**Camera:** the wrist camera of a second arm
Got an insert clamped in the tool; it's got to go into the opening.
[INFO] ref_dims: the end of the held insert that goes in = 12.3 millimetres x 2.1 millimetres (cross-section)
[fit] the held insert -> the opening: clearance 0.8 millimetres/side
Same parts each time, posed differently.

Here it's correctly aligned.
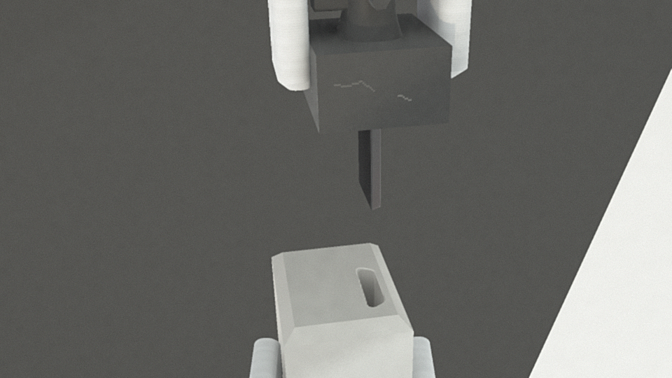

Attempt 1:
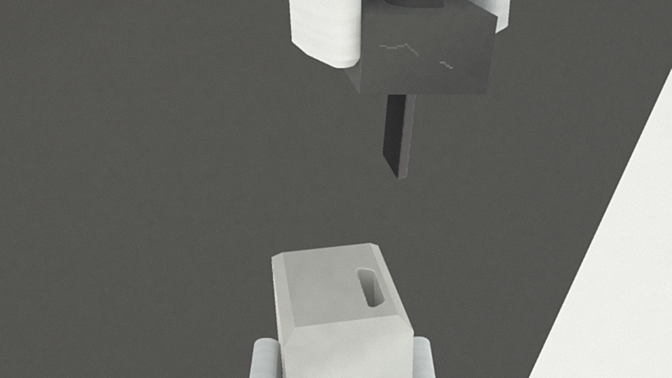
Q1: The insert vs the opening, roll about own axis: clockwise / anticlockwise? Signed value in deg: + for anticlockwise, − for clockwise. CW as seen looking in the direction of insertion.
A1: 1

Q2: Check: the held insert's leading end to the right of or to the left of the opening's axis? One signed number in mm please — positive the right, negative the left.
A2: 5
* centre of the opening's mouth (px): [370, 285]
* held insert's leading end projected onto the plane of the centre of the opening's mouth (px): [393, 277]

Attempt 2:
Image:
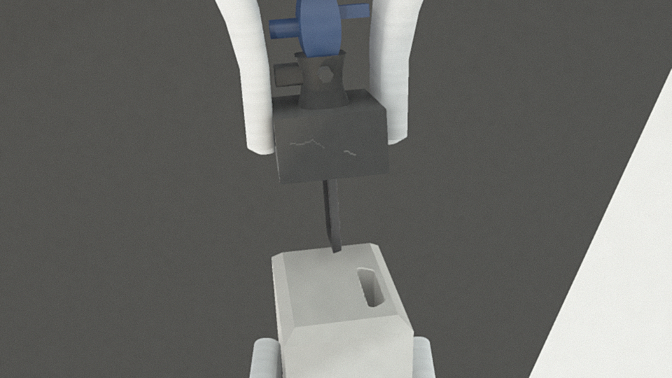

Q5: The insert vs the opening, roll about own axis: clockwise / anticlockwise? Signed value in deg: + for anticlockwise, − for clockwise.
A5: -1

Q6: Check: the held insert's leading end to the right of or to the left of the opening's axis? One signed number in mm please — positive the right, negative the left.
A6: -8
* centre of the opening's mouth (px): [370, 285]
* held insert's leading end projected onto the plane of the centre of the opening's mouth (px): [334, 253]

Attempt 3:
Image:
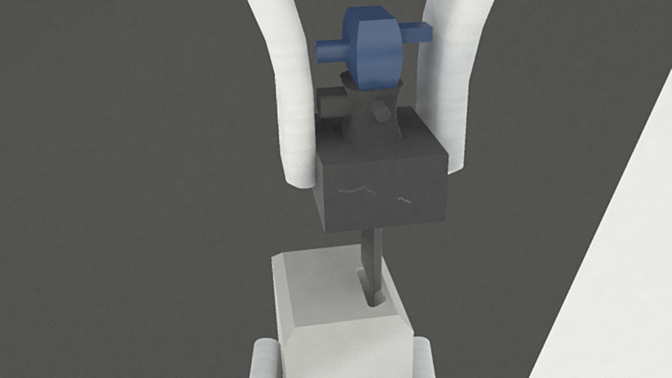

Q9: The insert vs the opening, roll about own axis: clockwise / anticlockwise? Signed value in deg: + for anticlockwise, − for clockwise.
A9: 0

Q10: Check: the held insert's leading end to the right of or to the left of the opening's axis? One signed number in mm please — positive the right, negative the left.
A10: 0
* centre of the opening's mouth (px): [370, 285]
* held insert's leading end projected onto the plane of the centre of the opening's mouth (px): [371, 286]
